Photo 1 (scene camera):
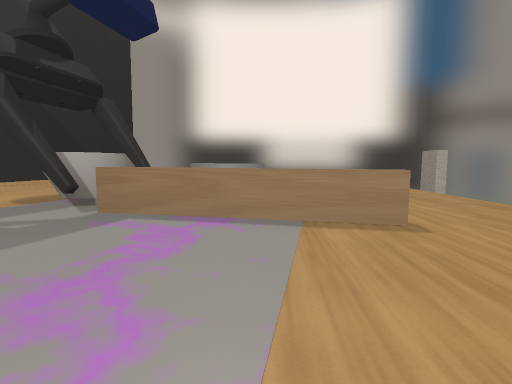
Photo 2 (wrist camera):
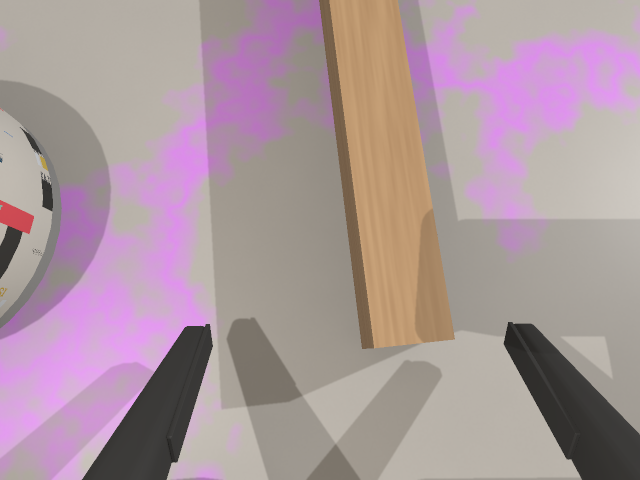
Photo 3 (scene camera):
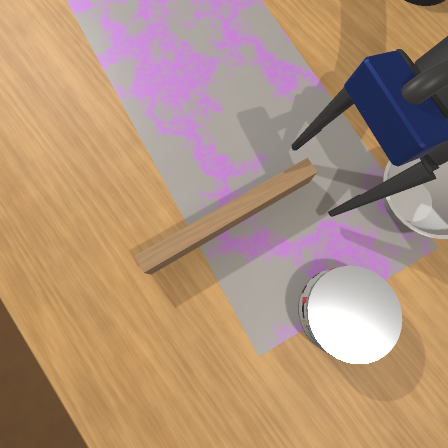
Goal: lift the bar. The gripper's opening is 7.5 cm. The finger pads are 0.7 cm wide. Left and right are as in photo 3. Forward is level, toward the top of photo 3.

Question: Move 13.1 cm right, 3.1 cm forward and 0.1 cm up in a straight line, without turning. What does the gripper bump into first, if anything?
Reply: The bowl
